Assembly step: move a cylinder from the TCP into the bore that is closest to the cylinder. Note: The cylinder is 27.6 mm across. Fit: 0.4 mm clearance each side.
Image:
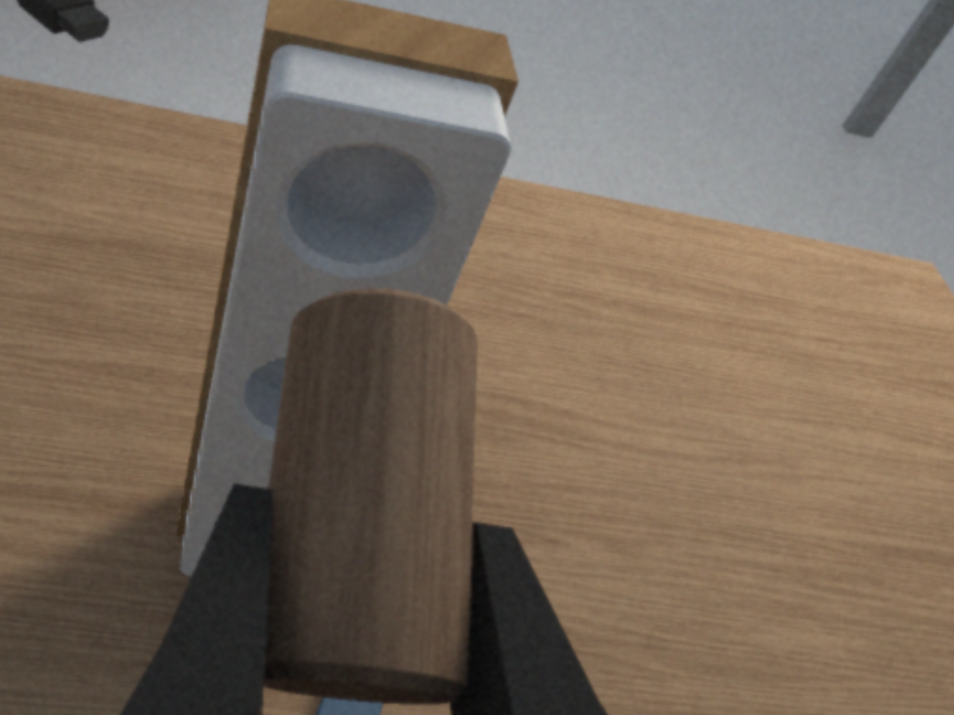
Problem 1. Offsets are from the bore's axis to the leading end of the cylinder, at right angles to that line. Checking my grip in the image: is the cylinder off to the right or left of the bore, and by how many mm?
Right, 3.1 mm
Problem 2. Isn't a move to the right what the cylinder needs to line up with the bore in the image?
No
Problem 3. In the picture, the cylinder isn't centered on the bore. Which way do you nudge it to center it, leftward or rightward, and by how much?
Leftward, 3.1 mm
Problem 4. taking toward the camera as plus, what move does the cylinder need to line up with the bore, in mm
-10.8 mm
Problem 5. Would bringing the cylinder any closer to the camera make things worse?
Yes
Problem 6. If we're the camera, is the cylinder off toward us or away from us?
toward us
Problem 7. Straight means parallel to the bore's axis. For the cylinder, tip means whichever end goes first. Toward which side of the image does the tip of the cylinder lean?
Right
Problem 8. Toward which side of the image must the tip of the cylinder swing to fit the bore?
Left
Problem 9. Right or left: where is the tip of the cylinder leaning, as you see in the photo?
right
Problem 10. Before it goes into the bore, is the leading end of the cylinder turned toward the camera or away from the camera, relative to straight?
toward
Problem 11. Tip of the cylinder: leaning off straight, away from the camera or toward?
Toward
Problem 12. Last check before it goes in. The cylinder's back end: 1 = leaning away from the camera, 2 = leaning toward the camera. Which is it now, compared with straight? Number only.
1
